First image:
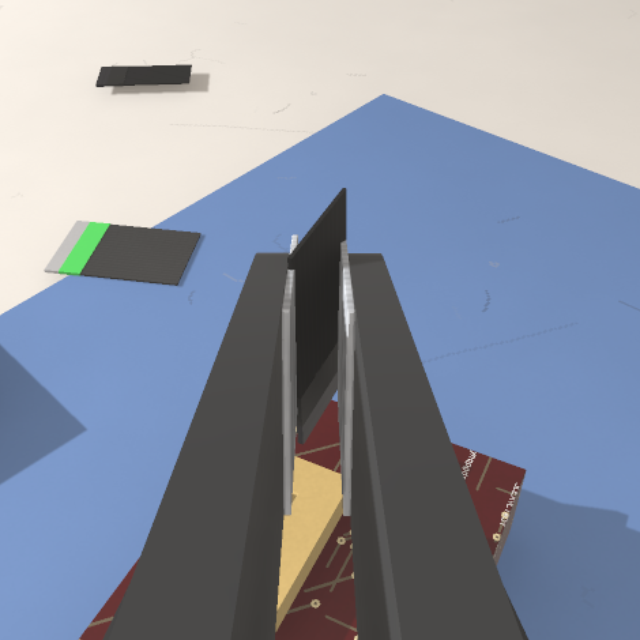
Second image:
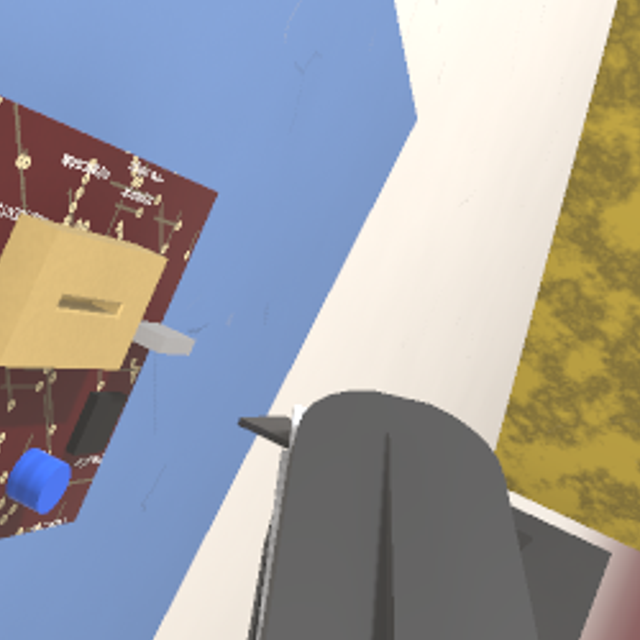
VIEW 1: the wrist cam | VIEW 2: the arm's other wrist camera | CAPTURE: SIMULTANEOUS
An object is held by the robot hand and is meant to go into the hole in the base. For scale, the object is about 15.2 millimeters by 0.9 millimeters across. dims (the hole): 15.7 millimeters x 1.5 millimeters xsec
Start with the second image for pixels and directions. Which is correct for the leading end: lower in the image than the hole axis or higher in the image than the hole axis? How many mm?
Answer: 3.4 mm lower
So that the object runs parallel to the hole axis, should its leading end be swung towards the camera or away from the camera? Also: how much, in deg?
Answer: 2 degrees towards
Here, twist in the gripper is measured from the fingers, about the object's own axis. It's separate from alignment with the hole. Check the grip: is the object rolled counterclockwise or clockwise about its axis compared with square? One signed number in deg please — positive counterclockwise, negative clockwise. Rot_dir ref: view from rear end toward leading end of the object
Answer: -26
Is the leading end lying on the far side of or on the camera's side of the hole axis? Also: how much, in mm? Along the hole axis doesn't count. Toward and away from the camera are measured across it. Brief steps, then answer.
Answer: The second image: leading end at (261,419), hole at (92,306)
The first image: leading end at (323,406), hole at (270,528)
Let g be the gap along the axis, d the offset away from the second image's camera, and s the offset downward in the second image
s ≈ 3.4 mm
In the second image it looks 24.1 mm out along the axis: 0.9 g + 0.43 d - 0.01 s = 24.1
In the first image it looks 9.2 mm across the axis (right is positive): 0.65 d + 0.76 s = 9.2
Solving: g = 22.0 mm, d = 10.2 mm
Answer: 10.2 mm to the far side
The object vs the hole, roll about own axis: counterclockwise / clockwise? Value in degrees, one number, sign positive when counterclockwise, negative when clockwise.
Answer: 0
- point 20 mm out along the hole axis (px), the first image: (264,448)
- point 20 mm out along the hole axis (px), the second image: (238,375)
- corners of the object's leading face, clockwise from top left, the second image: (240,417), (284,415), (281,422), (236,424)
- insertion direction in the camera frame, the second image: [-0.89, -0.35, 0.27]
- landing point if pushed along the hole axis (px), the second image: (110,347)
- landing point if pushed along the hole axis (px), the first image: (323,495)
